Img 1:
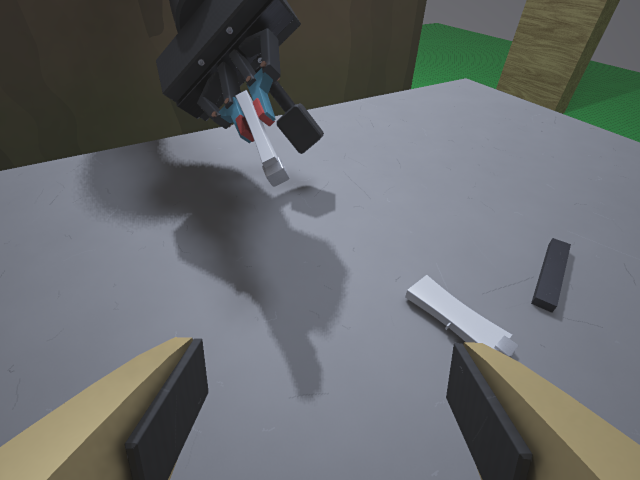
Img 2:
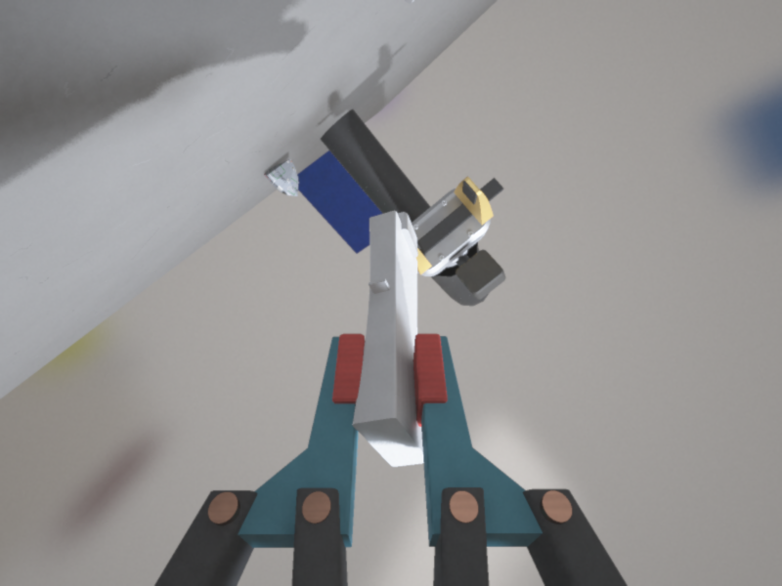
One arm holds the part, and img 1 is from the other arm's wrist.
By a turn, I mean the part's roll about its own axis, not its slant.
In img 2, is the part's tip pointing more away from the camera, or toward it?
Away
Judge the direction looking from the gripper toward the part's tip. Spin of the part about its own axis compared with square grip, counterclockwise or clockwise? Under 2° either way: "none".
Counterclockwise
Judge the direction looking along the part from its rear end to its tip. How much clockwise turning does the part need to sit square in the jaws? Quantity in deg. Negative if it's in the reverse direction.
20
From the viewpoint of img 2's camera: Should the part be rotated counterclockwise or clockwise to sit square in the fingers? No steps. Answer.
Clockwise
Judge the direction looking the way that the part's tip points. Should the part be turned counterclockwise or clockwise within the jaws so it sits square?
Clockwise
